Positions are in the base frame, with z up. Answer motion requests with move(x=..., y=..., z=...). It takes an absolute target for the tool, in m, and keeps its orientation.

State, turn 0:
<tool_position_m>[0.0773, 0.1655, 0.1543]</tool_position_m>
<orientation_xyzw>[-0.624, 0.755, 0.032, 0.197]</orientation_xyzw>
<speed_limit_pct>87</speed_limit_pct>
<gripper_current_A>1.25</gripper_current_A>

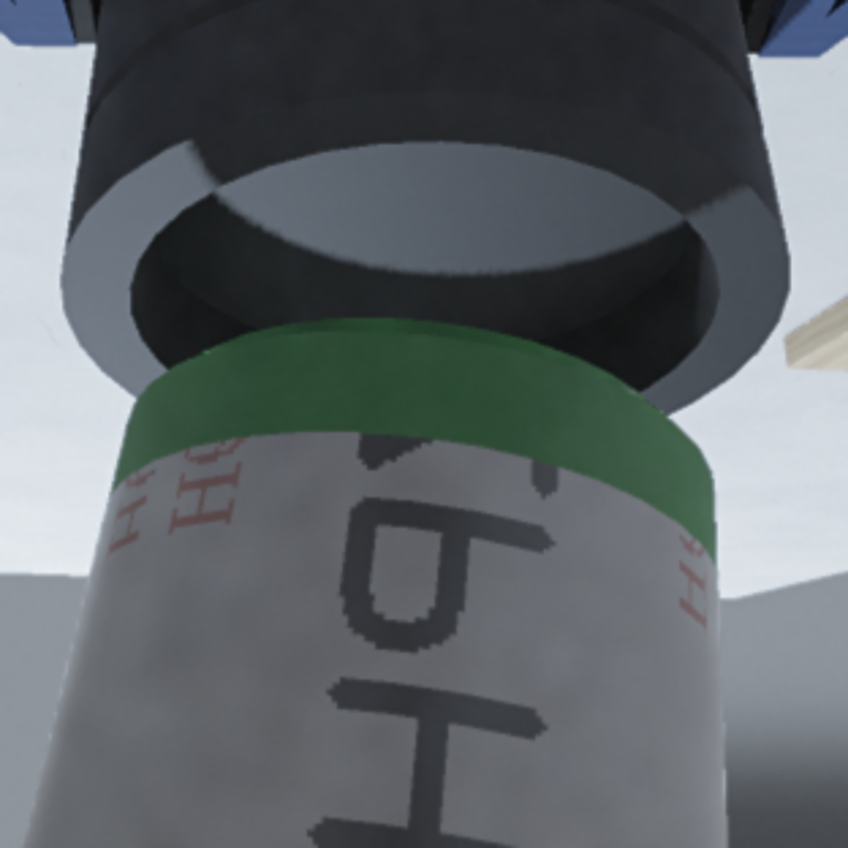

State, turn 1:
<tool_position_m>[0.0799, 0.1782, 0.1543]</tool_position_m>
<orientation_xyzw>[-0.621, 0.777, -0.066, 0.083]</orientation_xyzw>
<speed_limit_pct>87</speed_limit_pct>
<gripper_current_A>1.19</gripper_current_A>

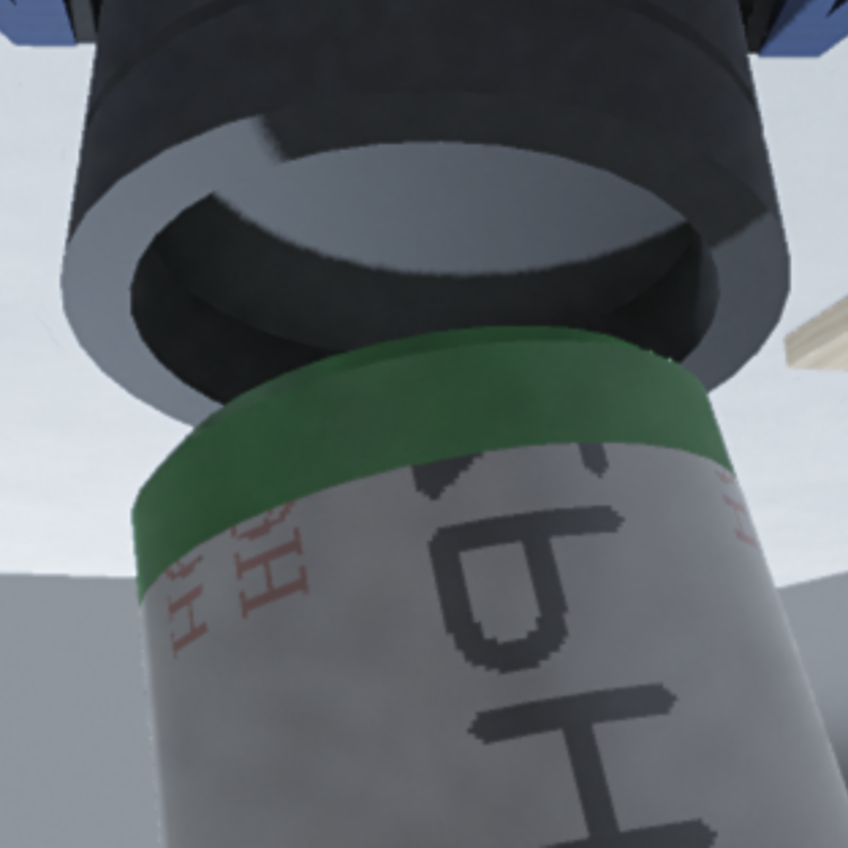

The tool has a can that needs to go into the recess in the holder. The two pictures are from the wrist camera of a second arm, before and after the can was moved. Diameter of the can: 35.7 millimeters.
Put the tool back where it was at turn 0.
move(x=0.0773, y=0.1655, z=0.1543)
